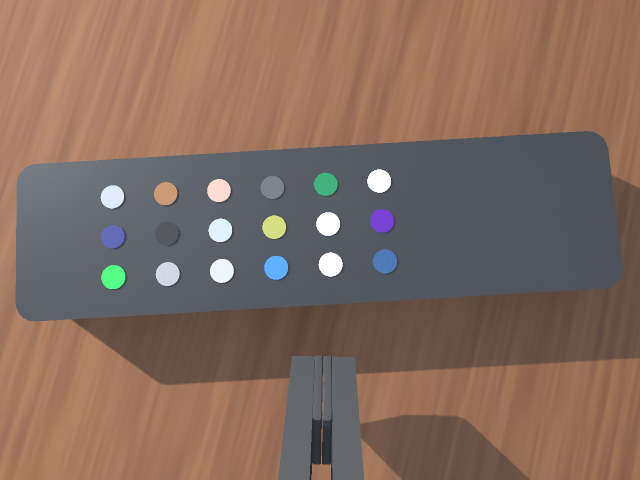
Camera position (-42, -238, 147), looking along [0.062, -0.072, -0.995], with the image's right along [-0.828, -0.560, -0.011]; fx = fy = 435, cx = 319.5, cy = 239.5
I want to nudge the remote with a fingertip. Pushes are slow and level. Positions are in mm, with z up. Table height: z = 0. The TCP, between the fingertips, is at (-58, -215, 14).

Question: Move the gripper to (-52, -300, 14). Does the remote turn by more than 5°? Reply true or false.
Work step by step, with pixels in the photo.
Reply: The push goes from (323, 377) to (459, 136).
In the photo, it goes mostly up.
The center of mass is at (315, 228).
The push's line passes right of the center of mass.
Pushing up, right of the center of mass, turns it counterclockwise.
Answer: true

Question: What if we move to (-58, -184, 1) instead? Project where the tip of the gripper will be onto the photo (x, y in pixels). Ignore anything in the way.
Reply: (270, 448)

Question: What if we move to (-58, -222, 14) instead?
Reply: (337, 354)

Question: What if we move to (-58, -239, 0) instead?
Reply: (363, 307)

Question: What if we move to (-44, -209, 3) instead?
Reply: (277, 360)
